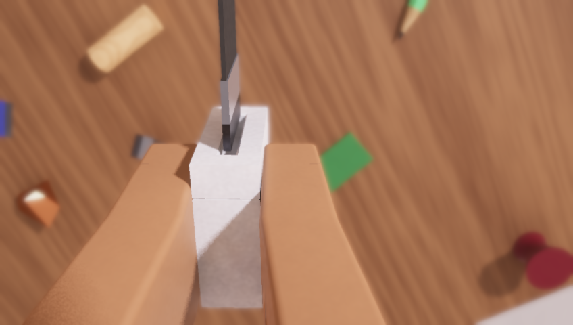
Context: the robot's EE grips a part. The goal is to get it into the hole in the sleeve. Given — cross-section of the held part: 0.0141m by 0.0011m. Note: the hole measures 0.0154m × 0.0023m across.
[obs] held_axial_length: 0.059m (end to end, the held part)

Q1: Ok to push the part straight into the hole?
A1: Yes. It's lined up and straight, so guide it straight in.
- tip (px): x=232, y=131
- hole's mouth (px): x=233, y=132
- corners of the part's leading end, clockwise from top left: x=234, y=114, x=240, y=114, x=231, y=151, x=223, y=151
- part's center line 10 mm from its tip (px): x=229, y=65
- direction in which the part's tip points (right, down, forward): [0.00, 0.90, 0.44]
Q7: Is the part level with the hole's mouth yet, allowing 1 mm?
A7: yes
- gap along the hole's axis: 0.2 mm
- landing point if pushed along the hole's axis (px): x=232, y=132
